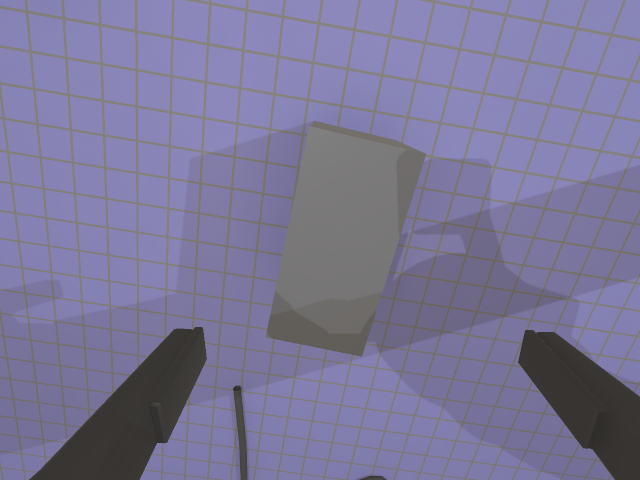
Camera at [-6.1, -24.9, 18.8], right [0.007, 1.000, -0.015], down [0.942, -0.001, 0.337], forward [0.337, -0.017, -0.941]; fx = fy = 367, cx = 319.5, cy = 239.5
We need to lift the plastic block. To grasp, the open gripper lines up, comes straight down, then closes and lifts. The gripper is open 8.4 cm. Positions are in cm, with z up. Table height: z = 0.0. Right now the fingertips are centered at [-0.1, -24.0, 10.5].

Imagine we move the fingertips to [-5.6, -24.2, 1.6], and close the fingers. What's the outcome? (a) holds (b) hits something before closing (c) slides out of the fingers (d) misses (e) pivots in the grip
c

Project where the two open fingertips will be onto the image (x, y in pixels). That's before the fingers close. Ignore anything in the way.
[247, 119] and [436, 119]

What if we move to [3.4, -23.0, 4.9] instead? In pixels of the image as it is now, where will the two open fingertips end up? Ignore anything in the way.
[274, 335] and [464, 336]

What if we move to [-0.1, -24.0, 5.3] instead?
[245, 265] and [455, 266]

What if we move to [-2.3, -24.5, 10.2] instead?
[180, 266] and [510, 268]

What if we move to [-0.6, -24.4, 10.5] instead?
[188, 328] and [508, 331]

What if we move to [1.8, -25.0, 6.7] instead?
[213, 326] and [433, 328]

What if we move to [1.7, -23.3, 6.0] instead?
[261, 315] and [472, 317]

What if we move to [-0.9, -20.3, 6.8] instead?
[338, 263] and [577, 264]
